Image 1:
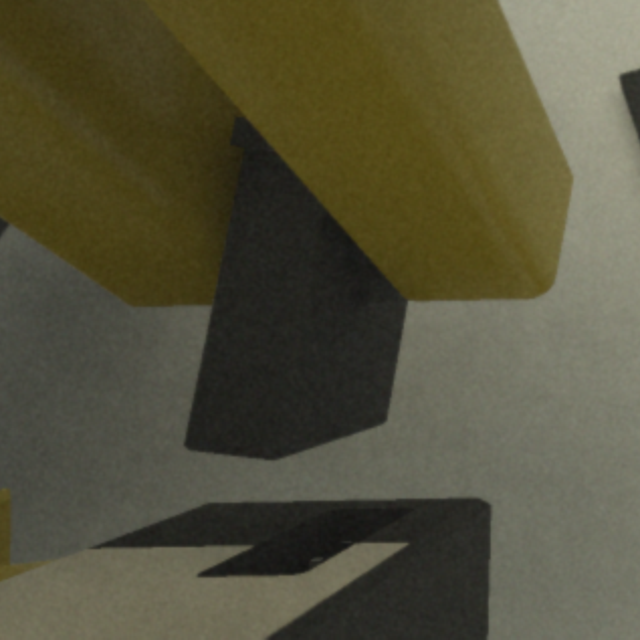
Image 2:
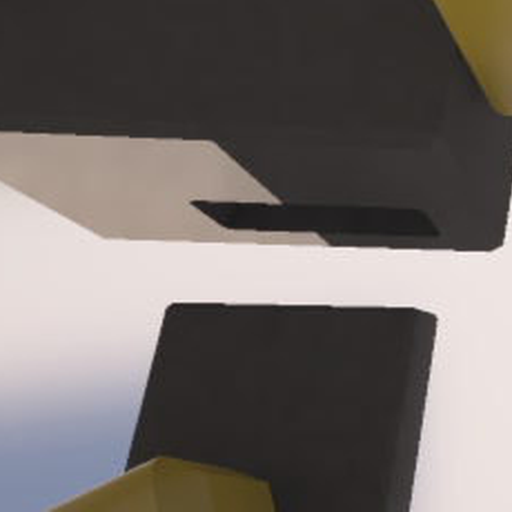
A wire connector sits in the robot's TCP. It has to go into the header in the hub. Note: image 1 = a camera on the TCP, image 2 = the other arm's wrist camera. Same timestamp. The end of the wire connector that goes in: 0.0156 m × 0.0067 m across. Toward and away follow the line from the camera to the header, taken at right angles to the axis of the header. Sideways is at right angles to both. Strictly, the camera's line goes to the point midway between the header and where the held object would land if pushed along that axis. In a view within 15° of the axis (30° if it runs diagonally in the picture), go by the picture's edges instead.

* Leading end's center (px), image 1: [295, 435]
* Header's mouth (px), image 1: [317, 538]
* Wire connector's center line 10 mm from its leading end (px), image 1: [320, 303]
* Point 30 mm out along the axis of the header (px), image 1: [338, 130]
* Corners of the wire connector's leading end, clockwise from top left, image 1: [177, 450], [311, 414], [389, 423], [275, 462]
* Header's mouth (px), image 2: [321, 219]
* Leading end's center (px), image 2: [310, 308]
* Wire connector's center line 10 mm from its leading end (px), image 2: [276, 475]
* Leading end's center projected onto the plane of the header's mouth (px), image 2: [335, 207]
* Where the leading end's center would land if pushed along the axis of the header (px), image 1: [290, 531]

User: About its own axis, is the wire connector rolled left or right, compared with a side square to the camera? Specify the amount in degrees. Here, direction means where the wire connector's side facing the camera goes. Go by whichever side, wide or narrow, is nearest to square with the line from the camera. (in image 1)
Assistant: 29° left

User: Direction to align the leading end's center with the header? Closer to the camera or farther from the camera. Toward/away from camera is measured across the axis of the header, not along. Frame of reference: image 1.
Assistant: Closer

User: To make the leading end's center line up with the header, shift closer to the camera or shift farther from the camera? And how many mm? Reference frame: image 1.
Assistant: 3.3 mm closer

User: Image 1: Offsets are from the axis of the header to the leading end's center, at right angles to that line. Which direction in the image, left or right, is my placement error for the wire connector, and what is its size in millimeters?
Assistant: Left, 1.8 mm

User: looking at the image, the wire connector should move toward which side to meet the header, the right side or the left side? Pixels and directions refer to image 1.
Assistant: the right side

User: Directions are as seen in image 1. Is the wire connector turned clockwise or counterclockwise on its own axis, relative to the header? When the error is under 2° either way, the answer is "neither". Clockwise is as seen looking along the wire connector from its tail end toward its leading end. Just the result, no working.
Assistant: neither

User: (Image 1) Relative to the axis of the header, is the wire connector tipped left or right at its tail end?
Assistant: Right

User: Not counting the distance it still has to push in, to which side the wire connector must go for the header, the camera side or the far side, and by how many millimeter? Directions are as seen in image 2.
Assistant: To the far side, 3.7 mm.

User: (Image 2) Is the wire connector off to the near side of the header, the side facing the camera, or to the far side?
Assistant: near
